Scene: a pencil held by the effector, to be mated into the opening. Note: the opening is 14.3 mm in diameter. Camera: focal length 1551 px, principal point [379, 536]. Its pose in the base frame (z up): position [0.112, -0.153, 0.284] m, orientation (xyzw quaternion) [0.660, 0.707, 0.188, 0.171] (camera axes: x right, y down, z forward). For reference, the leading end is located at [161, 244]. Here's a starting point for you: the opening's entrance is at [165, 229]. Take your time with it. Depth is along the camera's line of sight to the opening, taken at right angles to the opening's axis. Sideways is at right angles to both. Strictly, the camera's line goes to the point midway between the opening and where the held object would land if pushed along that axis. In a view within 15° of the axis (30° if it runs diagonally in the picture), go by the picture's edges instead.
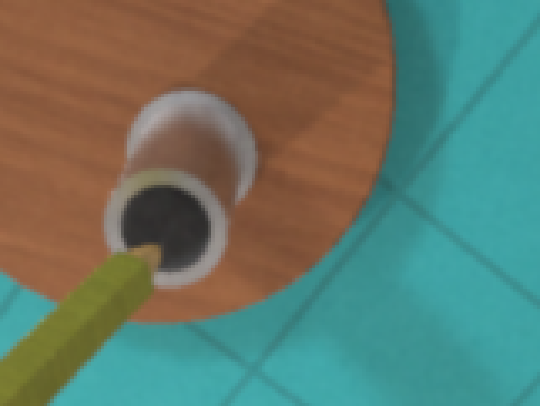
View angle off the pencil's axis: 26 degrees
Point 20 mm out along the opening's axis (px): [149, 273]
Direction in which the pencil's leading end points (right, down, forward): [0.19, -0.47, 0.86]
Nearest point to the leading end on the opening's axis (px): [164, 232]
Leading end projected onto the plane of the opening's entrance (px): [162, 240]
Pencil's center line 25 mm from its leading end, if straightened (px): [140, 302]
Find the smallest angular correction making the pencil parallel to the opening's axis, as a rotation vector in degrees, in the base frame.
[-11, 0, 0]
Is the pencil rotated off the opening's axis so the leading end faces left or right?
Right
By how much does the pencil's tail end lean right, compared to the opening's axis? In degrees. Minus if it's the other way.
-11
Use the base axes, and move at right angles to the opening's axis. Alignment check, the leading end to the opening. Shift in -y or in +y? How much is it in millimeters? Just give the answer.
0 mm
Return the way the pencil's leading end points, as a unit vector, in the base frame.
[0.00, 0.20, -0.98]
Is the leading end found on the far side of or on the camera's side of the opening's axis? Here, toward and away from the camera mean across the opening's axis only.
Far side
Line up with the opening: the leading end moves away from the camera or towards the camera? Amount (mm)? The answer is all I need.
2 mm towards
